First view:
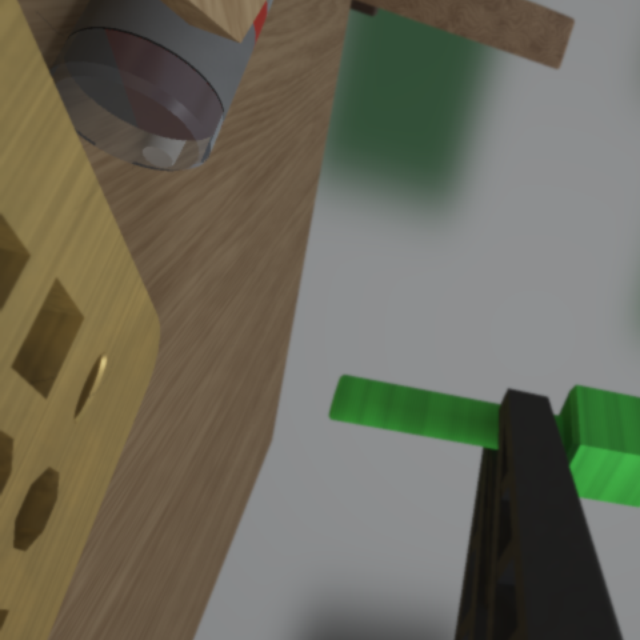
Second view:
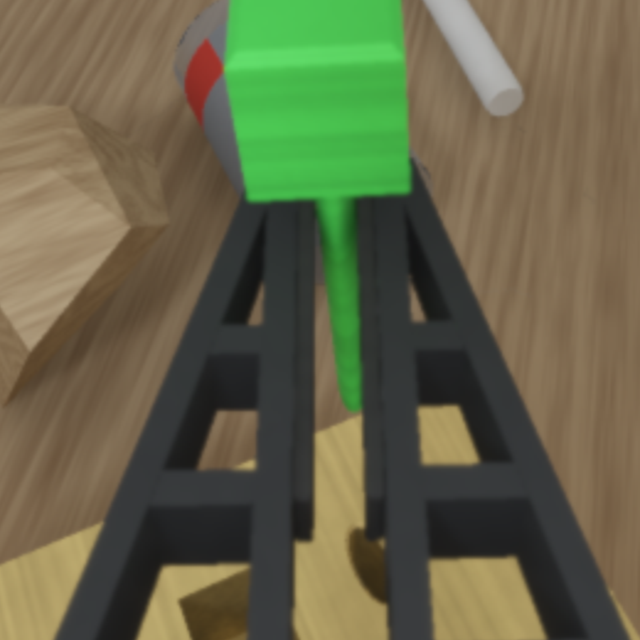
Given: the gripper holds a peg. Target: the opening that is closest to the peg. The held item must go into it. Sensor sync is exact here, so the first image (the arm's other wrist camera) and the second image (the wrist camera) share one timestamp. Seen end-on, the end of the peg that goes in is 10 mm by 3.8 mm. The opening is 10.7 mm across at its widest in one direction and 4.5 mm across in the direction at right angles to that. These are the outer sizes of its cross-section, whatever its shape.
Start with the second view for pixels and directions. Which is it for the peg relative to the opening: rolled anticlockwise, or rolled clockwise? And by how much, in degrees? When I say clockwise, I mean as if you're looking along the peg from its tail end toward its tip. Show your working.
Across its tip, its midline runs from (341,375) to (365,373)
Matched to the opening, that would run from (342,379) to (364,369)
So it's rolled about 23° clockwise
Answer: clockwise, 23 degrees
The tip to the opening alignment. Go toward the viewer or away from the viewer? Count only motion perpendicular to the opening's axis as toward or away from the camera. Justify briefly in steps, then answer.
The second view: tip at (353,374), opening at (372,562)
The first view: tip at (334,395), opening at (90,386)
Let g be the gap along the axis, d the offset away from the second view's camera, and s the offset to the right in the second view
s ≈ -2.6 mm
In the second view it looks 19.5 mm out along the axis: 0.41 g + 0.91 d + 0.02 s = 19.5
In the first view it looks 33.6 mm out along the axis: 0.95 g + 0.21 d + 0.24 s = 33.6
Solving: g = 34.7 mm, d = 5.8 mm
Answer: toward
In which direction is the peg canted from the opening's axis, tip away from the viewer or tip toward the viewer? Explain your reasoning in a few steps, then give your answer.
If it were straight, the peg would be seen about 32° from end-on
It's seen about 31° from end-on
Its tail end leans 32 - 31 = 1° toward the viewer, so its tip points away from the viewer
Answer: away
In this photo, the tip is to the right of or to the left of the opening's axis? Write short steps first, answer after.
Tip at (353,374), opening at (372,562)
Gap along the axis ≈ 34.9 mm
Pushed straight in, it lands at (353,520)
Its miss has a component of 20.0 px to the left
Scale that way ≈ 7.59 px/mm
Offset = 20.0 / 7.59 = 2.6 mm
Answer: left
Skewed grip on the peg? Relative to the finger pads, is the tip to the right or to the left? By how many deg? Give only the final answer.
right, 3 degrees
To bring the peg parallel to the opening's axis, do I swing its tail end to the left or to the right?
right
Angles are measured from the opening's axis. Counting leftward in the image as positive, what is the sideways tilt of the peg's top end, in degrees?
3°
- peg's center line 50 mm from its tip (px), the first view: (612,447)
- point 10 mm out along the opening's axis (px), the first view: (162,400)
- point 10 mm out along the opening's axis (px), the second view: (373,526)
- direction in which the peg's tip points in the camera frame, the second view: [0.05, 0.73, 0.68]
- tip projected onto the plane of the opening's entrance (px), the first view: (107,349)
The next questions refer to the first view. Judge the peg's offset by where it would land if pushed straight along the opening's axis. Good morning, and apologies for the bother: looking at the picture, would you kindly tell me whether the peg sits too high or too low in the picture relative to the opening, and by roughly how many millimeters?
Too high, by 6.0 mm
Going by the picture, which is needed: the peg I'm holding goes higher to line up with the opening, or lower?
lower
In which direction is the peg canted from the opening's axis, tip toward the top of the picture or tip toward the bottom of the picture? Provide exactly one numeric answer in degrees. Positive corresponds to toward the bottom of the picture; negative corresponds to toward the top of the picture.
1
